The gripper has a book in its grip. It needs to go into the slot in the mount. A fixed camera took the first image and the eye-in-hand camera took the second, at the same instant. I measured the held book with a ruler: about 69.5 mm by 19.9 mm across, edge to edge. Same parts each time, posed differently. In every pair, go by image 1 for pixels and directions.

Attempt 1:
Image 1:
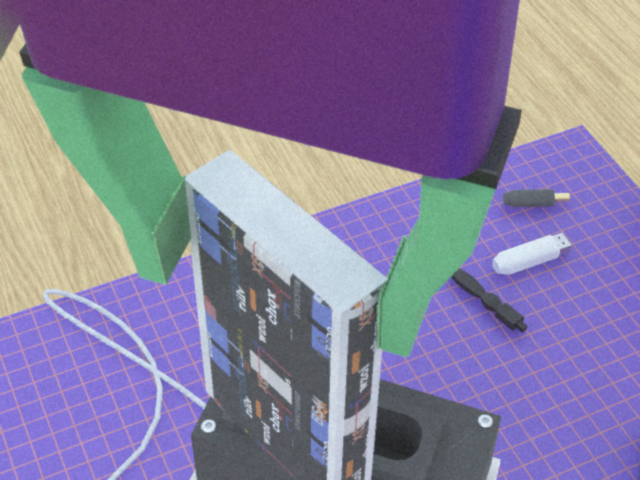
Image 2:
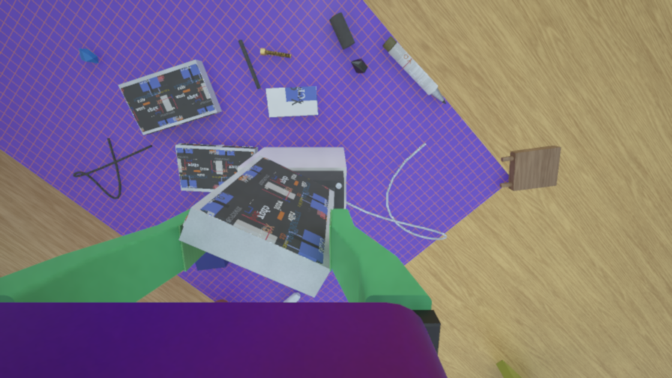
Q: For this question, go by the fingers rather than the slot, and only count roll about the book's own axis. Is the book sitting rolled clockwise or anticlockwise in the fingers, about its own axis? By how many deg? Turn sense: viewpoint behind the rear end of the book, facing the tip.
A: 27° clockwise
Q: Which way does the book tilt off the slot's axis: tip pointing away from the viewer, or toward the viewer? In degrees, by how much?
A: 1° away
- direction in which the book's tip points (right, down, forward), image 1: [-0.01, 0.66, 0.75]

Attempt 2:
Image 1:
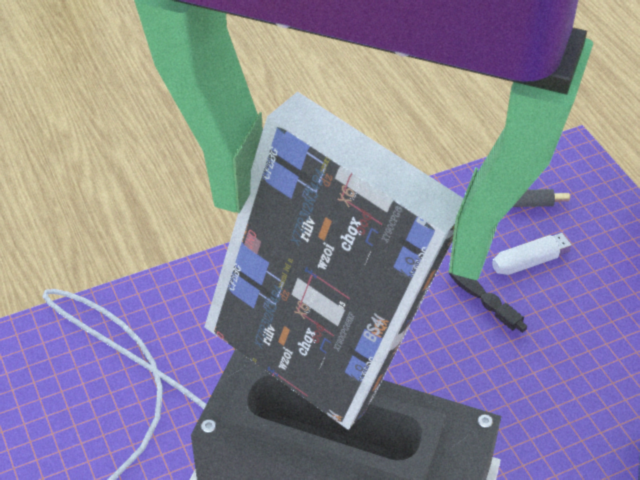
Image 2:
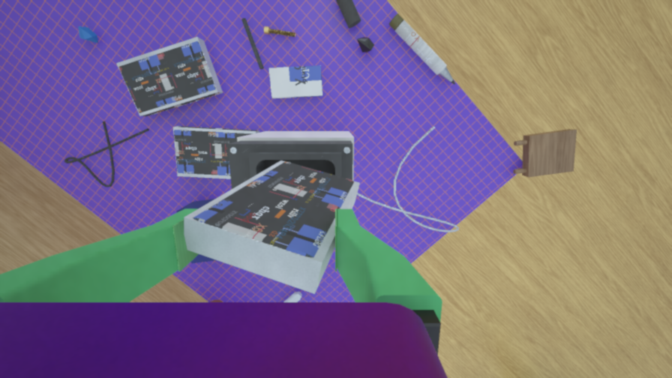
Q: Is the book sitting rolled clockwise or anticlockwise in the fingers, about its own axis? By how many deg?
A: 12° clockwise
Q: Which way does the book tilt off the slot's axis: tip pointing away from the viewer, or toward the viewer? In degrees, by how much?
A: 0°
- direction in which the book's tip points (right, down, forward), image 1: [-0.25, 0.65, 0.72]

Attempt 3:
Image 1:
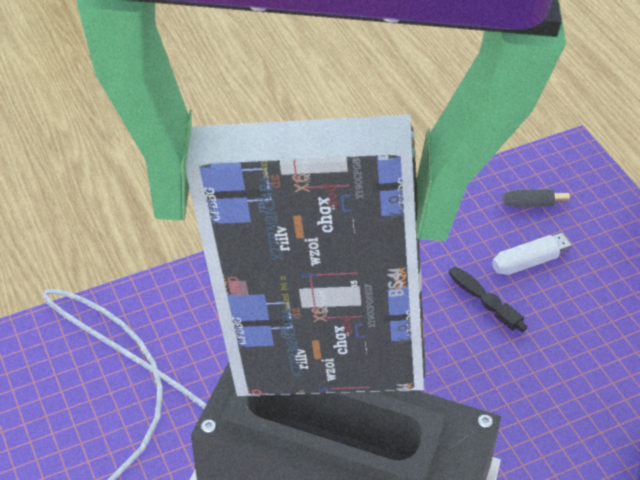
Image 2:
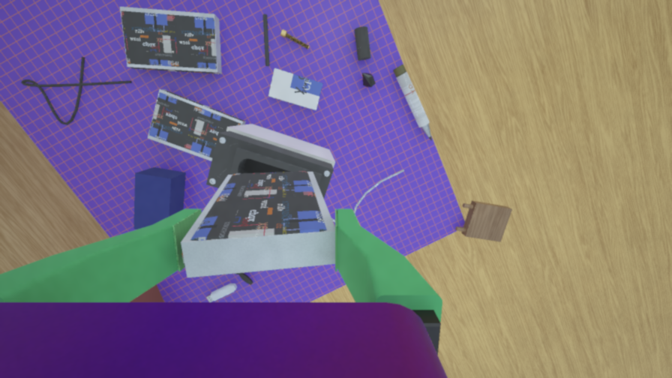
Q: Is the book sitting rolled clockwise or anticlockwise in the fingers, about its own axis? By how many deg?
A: 1° clockwise
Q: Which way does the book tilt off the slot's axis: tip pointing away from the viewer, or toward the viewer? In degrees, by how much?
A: 4° toward
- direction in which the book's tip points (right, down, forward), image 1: [0.09, 0.71, 0.69]

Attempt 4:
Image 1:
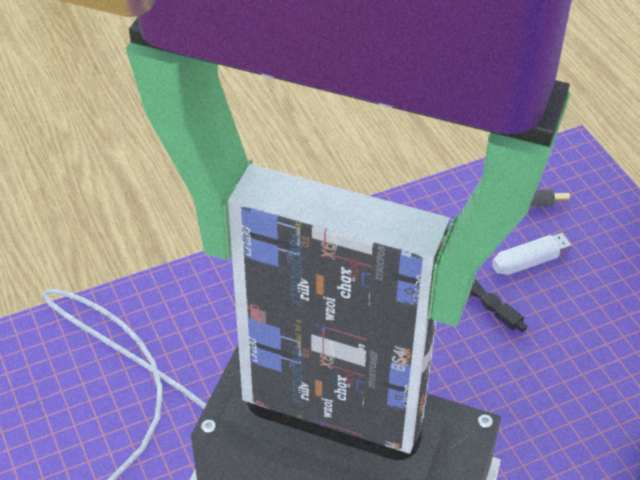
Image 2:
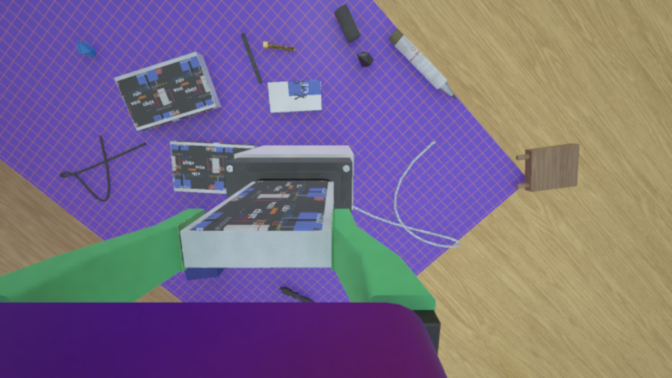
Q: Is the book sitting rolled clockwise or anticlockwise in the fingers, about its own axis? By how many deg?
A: 0°
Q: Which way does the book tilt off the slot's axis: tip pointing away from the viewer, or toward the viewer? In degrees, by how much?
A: 0°
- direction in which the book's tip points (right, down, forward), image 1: [-0.01, 0.67, 0.74]
